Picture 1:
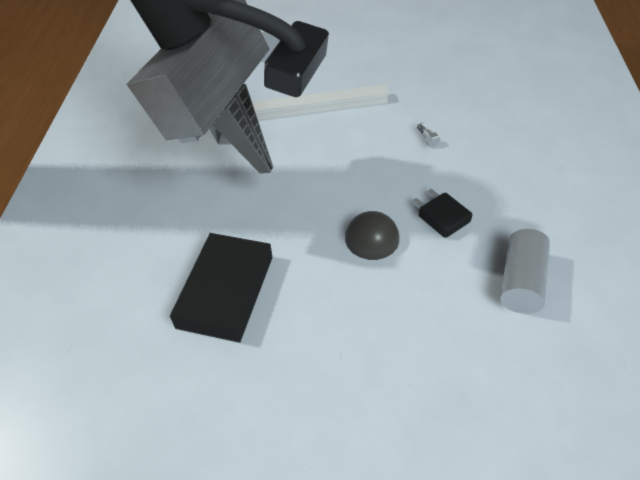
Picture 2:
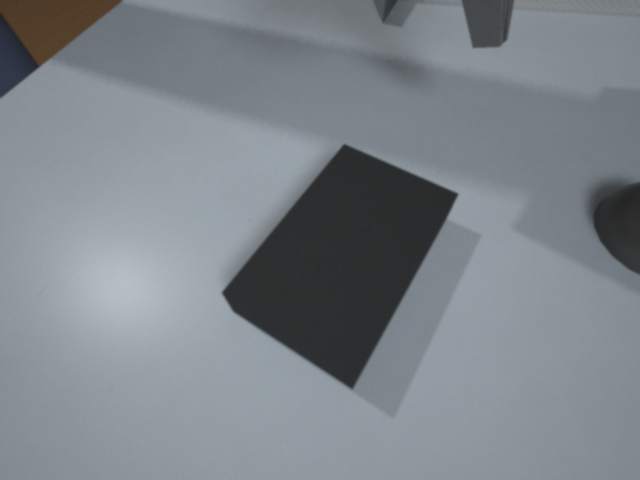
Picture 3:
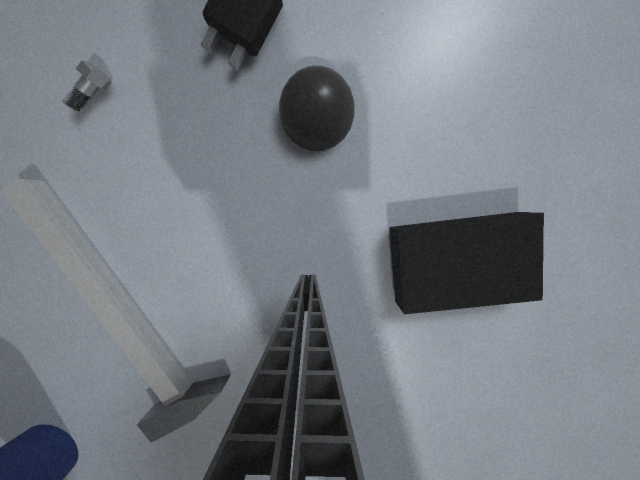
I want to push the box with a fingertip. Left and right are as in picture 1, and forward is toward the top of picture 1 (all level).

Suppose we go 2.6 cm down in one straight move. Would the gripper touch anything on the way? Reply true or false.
false
